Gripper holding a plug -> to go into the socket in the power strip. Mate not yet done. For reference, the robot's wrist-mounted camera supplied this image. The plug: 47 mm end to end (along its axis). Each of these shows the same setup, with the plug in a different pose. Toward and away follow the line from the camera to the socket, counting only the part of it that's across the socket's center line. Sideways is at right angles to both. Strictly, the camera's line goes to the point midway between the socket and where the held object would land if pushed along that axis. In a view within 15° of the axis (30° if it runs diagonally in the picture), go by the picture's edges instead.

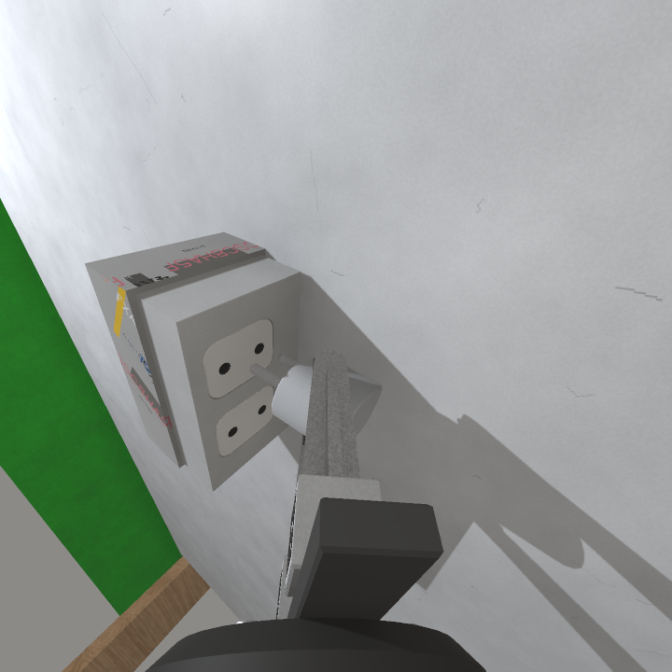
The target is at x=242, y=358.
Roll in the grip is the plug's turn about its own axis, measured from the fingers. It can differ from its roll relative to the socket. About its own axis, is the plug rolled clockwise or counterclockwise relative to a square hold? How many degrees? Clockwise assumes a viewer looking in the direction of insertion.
clockwise, 20°

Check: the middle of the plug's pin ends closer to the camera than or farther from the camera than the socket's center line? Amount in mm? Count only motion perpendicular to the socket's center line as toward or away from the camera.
farther, 1 mm

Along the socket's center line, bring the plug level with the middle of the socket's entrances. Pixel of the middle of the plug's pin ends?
x=250, y=351

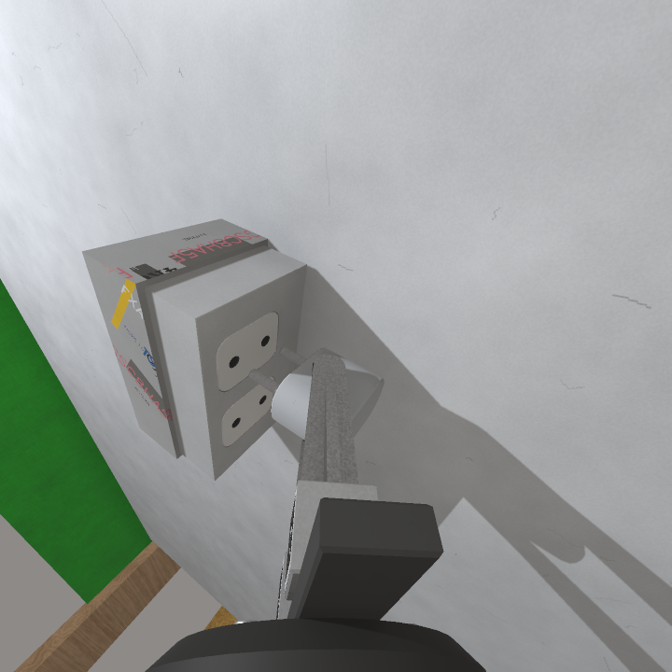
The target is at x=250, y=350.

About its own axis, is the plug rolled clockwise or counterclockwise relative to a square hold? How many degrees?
0°

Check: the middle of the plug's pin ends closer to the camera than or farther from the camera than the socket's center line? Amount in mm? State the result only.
0 mm

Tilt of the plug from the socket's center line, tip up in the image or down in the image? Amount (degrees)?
0°

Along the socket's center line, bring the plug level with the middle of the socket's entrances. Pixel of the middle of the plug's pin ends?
x=250, y=350

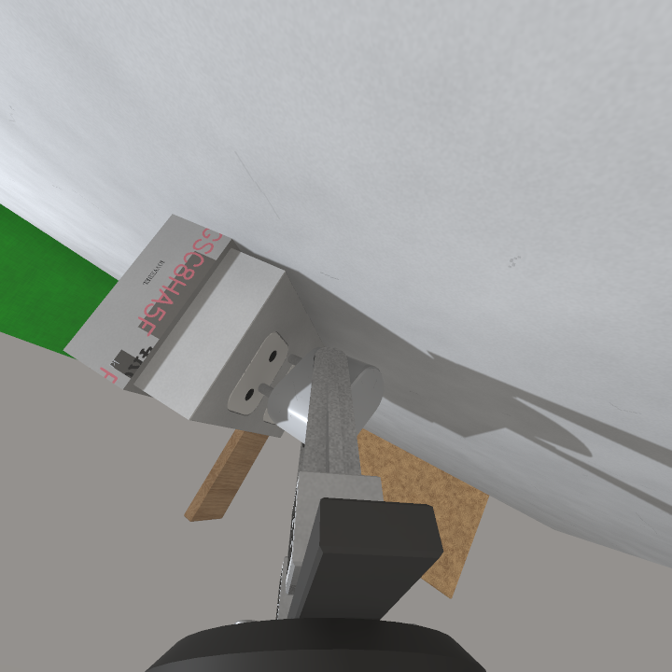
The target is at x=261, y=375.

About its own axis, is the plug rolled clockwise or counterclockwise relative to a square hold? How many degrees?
counterclockwise, 20°

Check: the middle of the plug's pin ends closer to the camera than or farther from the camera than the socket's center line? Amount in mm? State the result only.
farther, 7 mm

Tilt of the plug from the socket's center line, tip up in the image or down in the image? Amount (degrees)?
0°

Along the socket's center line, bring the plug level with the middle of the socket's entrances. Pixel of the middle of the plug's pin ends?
x=272, y=370

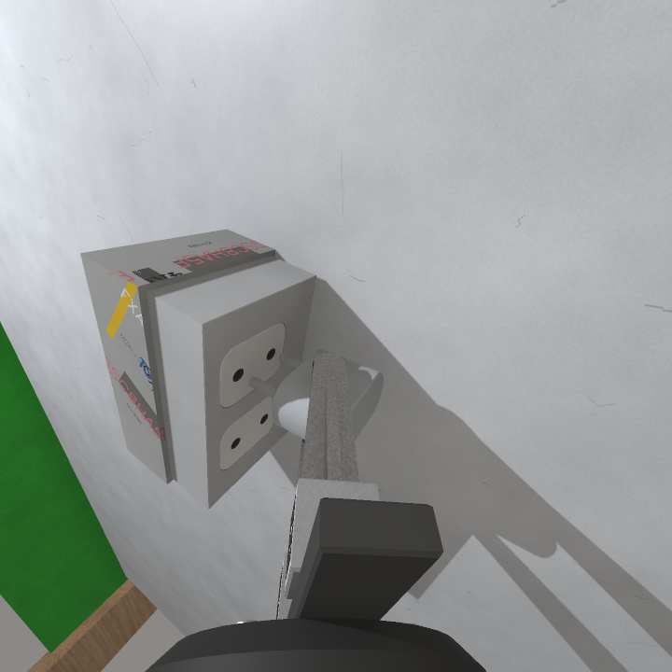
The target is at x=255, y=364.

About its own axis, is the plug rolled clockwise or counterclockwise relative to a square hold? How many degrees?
counterclockwise, 1°

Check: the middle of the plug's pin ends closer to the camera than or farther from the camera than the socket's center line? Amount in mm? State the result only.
farther, 9 mm

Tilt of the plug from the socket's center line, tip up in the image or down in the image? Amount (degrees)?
down, 5°

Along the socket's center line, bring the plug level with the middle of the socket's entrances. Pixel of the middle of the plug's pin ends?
x=265, y=367

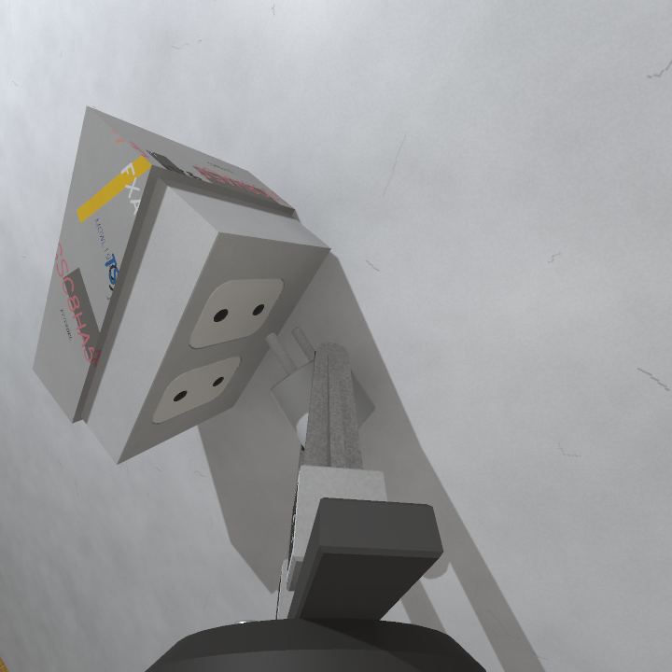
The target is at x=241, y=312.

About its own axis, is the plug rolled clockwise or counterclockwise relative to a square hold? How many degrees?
clockwise, 26°

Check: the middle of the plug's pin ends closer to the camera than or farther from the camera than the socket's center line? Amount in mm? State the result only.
farther, 17 mm

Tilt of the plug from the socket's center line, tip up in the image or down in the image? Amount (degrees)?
up, 13°

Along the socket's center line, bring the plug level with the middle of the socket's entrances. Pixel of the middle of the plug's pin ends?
x=266, y=316

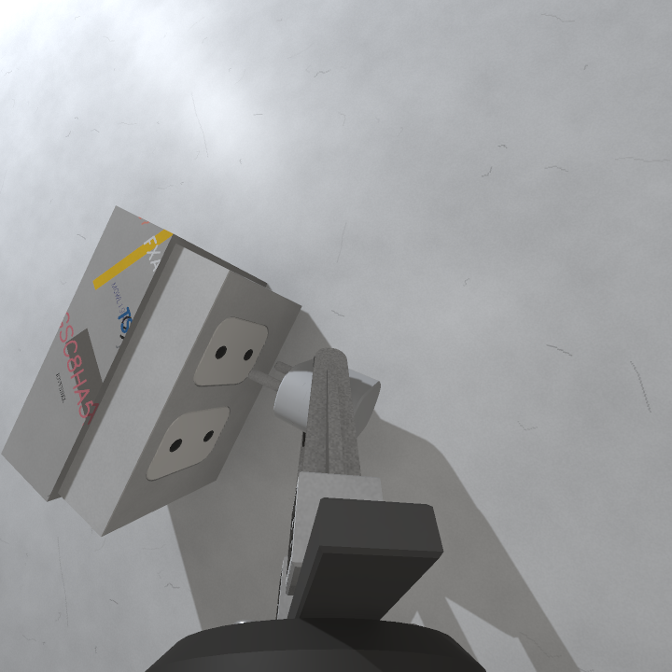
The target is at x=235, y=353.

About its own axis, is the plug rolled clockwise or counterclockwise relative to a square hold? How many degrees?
clockwise, 25°

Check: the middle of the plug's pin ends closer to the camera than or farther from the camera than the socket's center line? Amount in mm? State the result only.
farther, 8 mm

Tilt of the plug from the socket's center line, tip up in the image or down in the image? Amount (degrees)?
down, 6°

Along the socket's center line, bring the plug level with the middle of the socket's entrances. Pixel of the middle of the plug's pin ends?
x=245, y=357

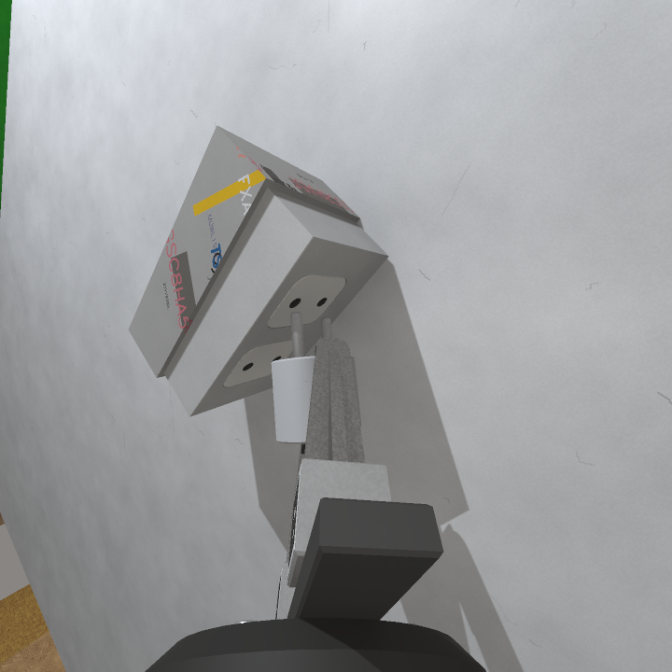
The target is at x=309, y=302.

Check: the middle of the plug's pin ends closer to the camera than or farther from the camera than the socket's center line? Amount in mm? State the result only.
closer, 4 mm

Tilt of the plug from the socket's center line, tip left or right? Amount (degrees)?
right, 34°

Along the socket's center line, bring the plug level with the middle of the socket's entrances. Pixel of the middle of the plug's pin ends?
x=301, y=303

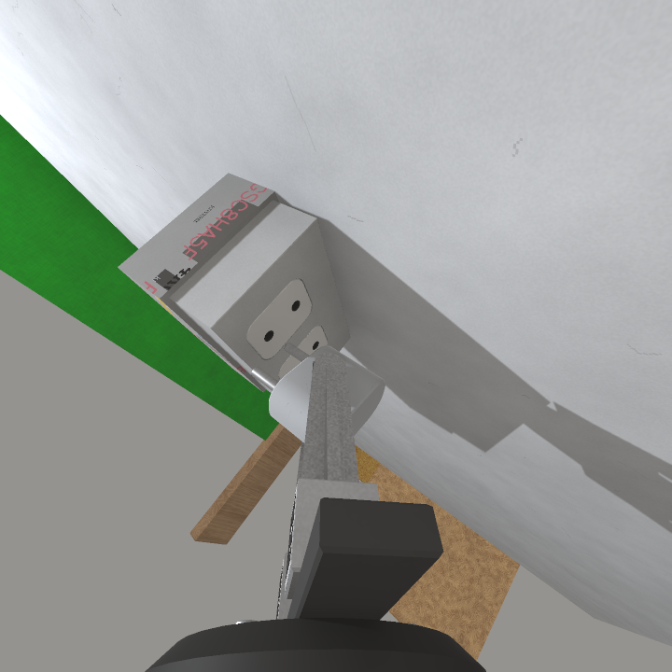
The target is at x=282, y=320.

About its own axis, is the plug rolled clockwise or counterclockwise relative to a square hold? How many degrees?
counterclockwise, 8°

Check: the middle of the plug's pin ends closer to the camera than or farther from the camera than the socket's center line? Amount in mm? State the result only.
closer, 3 mm

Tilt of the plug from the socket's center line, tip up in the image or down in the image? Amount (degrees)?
0°

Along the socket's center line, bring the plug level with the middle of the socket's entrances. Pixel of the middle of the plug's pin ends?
x=258, y=348
